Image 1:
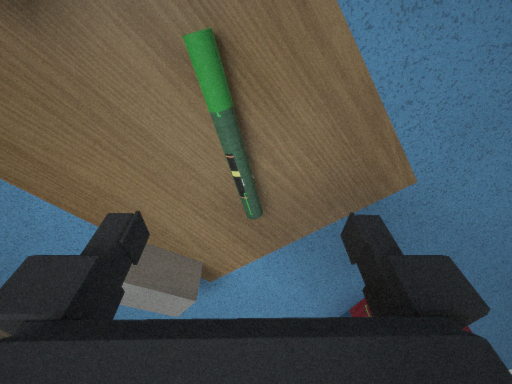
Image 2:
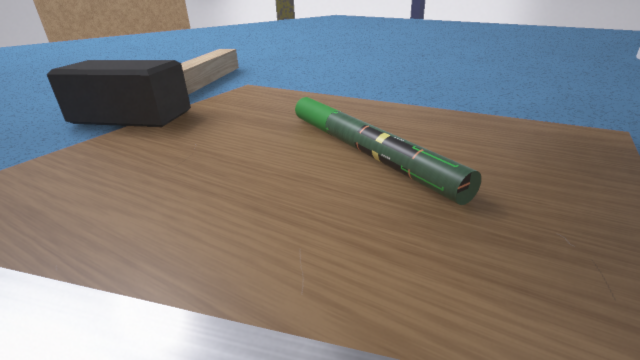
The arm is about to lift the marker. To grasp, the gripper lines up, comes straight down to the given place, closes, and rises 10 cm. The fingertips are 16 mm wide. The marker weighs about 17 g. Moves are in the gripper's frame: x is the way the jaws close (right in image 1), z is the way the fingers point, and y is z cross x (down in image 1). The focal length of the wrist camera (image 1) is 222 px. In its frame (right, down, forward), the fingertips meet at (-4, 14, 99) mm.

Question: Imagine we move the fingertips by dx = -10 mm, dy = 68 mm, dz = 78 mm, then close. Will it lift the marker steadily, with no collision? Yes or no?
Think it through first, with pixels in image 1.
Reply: Open fingertips: (186, 206) and (284, 207)
Their height above the table: 7 mm
Way in: clear.
The fingers overlap it by 9 mm from their tips.
Width at the pads: 17 mm
Once gripped, the pads press on it head-on.
Weight: about 17 g
Center of mass: (233, 147), 65 mm horizontally from the middle of where it's gripped
The pads can hold that.
Answer: Yes

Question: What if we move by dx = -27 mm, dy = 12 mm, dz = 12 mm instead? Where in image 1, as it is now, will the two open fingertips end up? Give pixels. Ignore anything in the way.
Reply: (107, 220) and (280, 221)

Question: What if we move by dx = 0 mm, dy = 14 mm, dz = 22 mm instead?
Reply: (166, 209) and (325, 210)
